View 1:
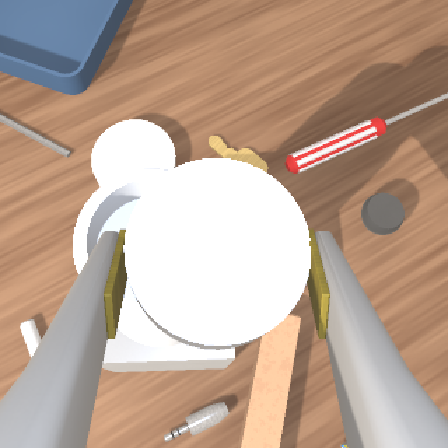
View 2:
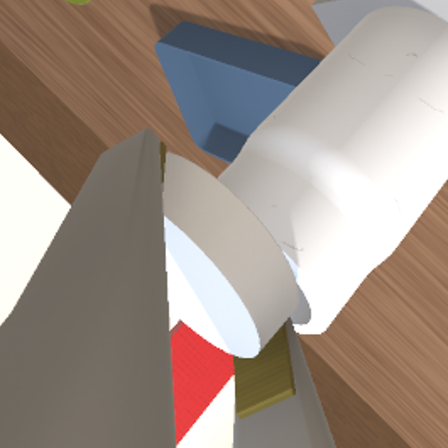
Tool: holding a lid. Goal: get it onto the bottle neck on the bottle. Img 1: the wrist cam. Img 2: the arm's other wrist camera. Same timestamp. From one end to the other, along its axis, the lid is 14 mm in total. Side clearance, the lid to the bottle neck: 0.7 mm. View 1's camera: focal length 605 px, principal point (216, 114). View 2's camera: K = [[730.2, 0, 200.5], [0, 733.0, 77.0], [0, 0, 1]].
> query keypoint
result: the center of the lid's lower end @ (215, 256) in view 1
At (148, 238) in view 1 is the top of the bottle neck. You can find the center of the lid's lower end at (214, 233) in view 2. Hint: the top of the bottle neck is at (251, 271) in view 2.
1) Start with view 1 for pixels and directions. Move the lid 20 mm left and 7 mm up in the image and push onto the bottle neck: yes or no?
No. Swing the lid's tail end 2.0° left, pivoting on its leading end. Then make that move, and slide it straight on.
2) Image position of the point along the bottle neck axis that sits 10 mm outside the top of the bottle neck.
(146, 230)
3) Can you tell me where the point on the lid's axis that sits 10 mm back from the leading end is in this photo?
(217, 249)
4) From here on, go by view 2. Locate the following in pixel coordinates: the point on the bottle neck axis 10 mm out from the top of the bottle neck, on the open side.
(227, 299)
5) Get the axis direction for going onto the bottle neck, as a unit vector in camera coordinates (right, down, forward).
[0.65, -0.60, 0.46]
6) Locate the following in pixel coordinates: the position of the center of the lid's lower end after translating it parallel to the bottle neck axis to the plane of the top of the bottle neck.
(228, 218)
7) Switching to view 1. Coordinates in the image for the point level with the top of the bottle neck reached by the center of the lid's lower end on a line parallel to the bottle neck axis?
(214, 260)
